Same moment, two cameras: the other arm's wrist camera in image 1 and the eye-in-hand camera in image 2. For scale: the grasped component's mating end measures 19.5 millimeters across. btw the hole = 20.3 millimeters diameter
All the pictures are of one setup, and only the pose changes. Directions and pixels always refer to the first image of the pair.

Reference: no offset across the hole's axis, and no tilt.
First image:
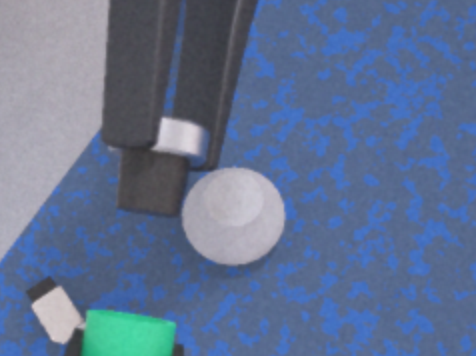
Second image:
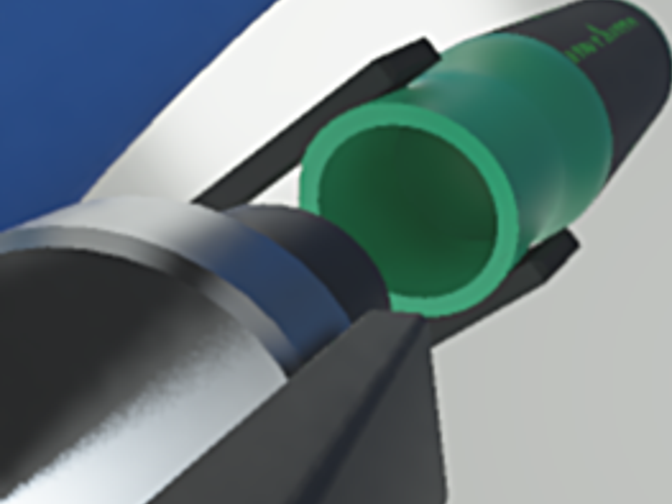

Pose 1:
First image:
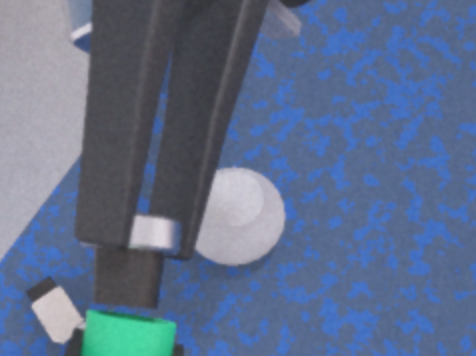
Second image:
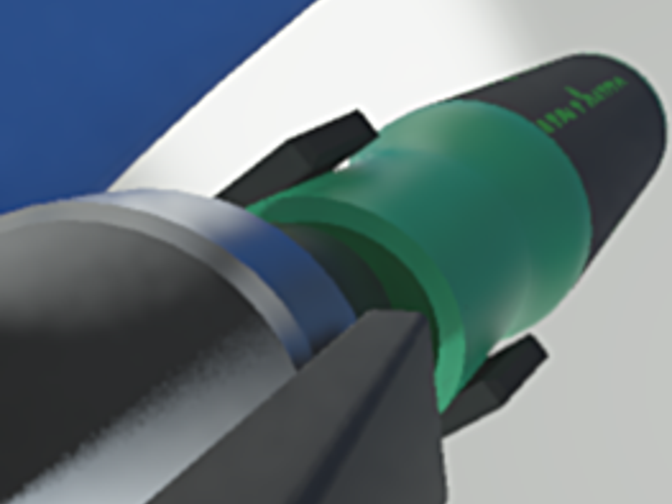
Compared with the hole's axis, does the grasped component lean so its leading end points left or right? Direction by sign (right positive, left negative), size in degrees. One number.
+4
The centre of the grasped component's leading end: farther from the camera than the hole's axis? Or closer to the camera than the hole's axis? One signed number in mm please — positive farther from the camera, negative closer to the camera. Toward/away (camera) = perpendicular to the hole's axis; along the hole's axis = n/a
-0.4

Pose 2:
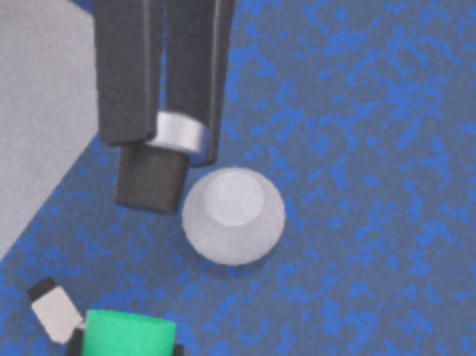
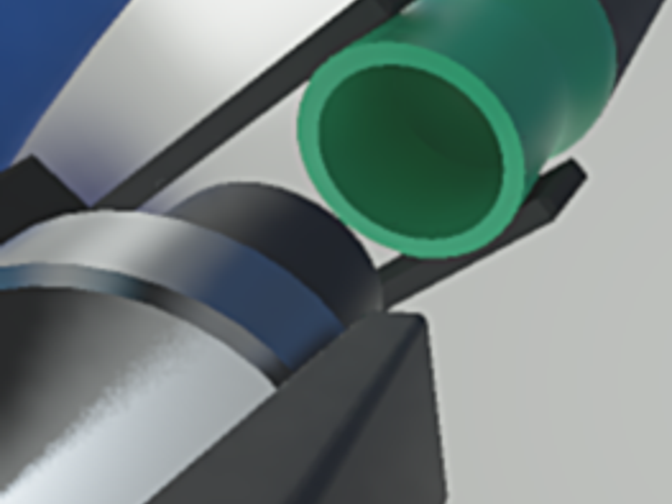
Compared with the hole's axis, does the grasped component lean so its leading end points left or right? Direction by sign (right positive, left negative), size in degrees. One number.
-2
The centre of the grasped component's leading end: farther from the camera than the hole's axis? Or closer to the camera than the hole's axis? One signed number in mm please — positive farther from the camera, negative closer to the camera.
-1.5

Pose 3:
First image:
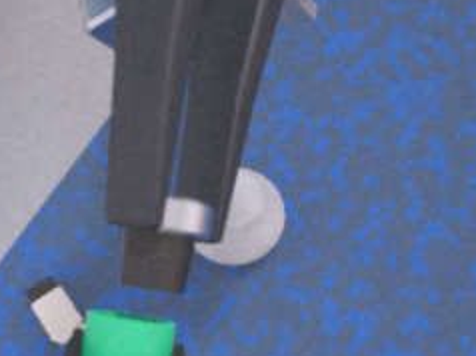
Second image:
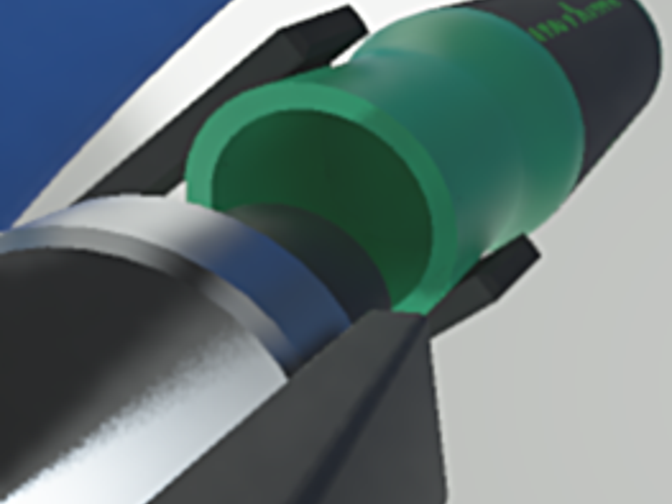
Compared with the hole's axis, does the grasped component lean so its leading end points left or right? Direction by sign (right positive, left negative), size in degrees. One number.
0
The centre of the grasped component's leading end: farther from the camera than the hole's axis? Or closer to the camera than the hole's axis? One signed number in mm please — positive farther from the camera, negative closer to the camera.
-2.8
